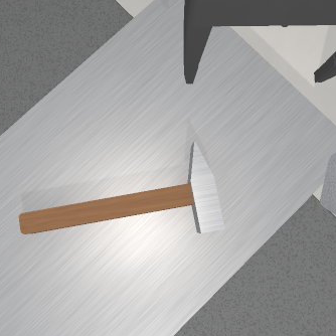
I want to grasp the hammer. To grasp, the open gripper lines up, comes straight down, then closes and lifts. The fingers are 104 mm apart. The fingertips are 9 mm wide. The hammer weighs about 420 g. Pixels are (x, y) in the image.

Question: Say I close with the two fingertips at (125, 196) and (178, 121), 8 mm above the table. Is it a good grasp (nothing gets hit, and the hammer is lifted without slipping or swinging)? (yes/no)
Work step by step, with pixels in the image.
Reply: Way in: a finger hits the hammer at (124, 194).
Answer: no
